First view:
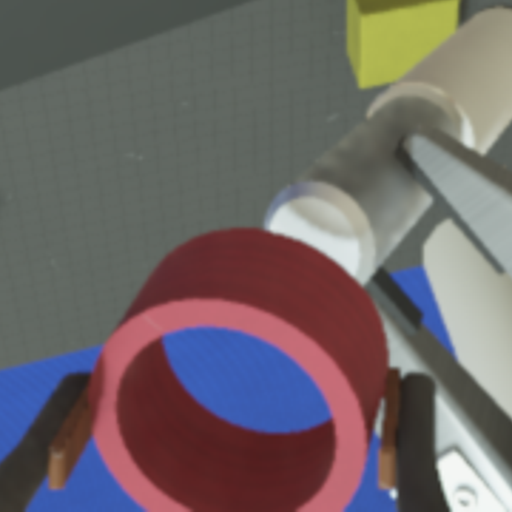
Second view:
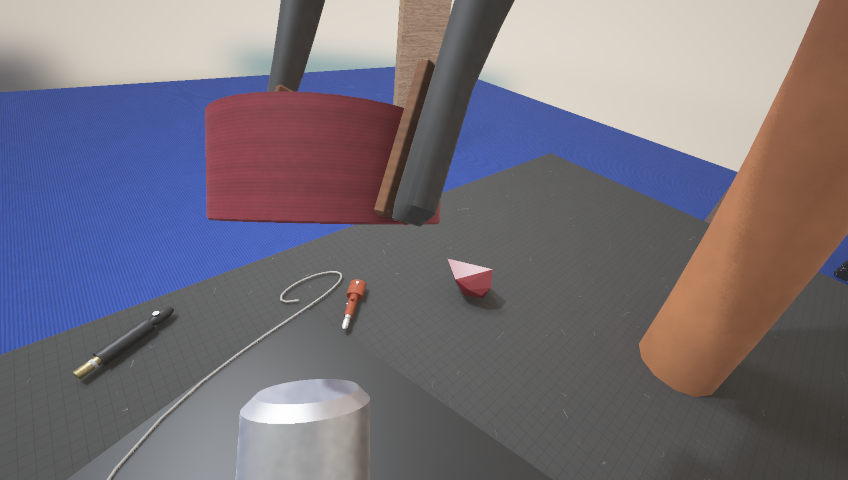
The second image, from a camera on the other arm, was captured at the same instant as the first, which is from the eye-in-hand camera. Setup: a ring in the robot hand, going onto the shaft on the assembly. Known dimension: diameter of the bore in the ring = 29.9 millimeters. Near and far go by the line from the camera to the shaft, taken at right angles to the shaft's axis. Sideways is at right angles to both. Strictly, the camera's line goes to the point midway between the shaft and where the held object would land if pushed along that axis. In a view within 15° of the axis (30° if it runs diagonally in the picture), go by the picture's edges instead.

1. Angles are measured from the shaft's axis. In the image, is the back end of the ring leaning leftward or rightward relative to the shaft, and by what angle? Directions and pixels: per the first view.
Rightward, 13.5°
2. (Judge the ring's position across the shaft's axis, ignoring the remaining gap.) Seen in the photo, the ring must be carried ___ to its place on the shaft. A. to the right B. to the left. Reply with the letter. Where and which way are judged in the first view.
B
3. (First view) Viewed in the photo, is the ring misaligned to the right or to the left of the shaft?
Right
